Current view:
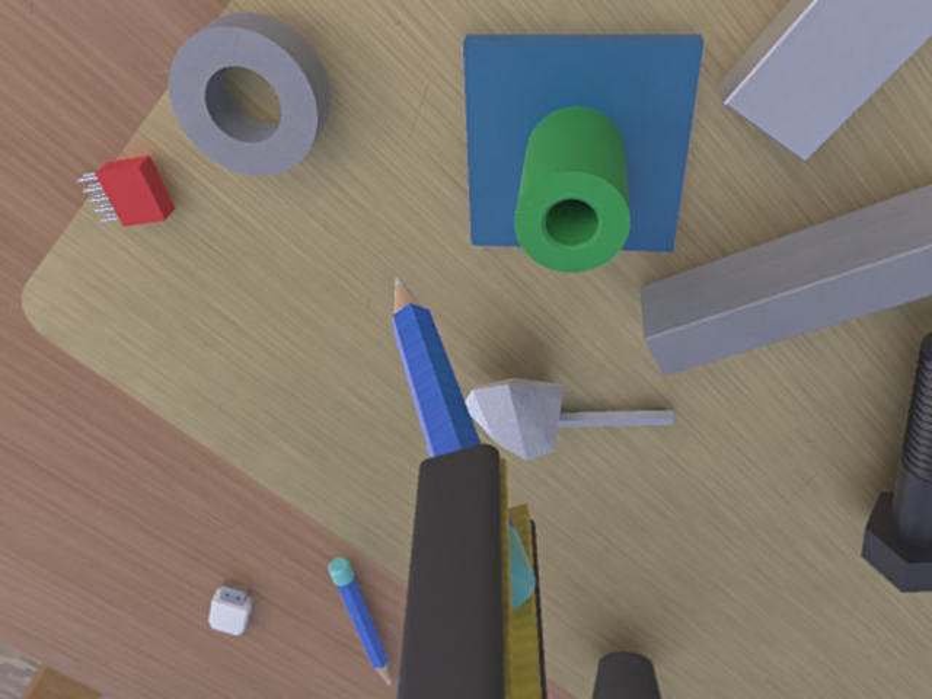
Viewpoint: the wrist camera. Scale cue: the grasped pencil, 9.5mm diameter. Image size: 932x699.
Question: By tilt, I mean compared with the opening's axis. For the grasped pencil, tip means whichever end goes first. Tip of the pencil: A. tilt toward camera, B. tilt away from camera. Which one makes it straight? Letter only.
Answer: A
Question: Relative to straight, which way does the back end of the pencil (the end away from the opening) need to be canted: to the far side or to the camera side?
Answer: Far side
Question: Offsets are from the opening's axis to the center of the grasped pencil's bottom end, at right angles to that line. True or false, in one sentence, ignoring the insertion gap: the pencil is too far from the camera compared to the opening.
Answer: True, it is too far from the camera.
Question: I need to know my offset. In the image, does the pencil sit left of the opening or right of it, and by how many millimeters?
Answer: Left of it, 37.8 mm
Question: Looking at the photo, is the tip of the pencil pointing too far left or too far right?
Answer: It's pointing too far left.
